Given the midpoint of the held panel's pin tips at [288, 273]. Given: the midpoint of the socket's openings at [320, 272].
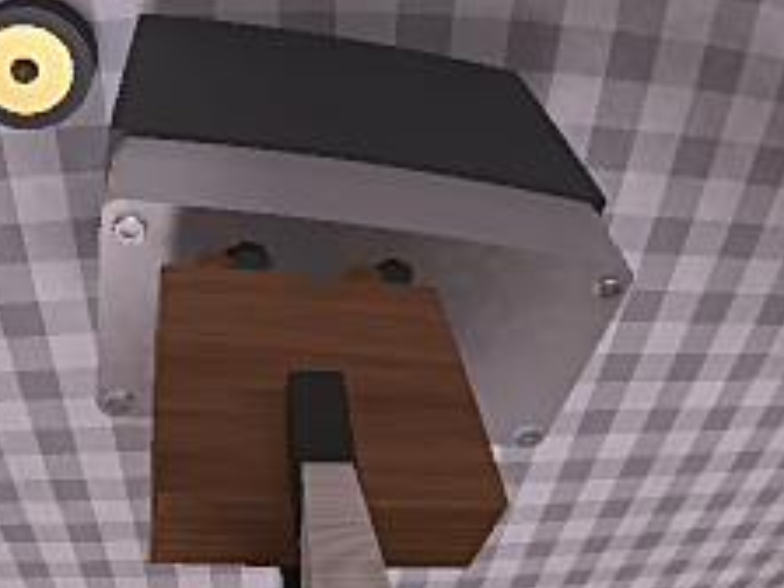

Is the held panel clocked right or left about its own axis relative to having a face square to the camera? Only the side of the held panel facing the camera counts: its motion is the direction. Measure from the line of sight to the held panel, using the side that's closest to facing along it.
right
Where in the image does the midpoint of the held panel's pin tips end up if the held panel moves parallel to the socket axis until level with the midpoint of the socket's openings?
[288, 268]
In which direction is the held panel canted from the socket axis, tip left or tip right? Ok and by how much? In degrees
2° left
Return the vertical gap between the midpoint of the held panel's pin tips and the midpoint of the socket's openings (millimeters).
1
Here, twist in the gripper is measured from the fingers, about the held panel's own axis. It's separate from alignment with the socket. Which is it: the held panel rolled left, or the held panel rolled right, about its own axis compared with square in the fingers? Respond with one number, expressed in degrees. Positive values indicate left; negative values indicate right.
-8
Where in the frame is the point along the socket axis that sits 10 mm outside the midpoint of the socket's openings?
[325, 305]
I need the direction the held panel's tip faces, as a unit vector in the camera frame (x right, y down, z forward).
[-0.07, -0.75, 0.65]
